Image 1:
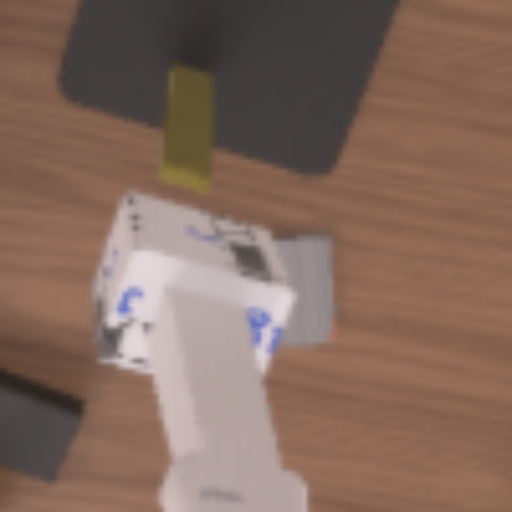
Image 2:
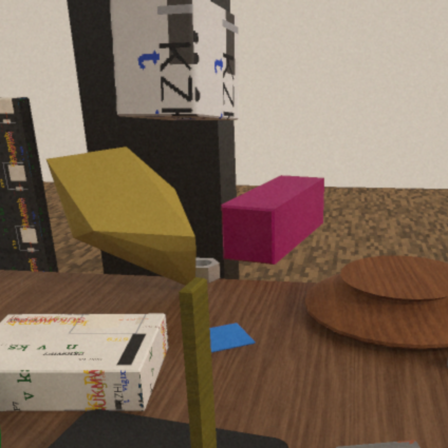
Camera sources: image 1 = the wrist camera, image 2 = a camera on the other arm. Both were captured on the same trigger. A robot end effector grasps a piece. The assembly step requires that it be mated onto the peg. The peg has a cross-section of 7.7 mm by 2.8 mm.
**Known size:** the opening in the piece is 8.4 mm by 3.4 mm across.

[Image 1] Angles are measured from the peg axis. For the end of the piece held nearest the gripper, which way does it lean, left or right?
right
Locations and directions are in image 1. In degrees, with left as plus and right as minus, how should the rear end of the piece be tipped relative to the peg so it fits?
+6.8°
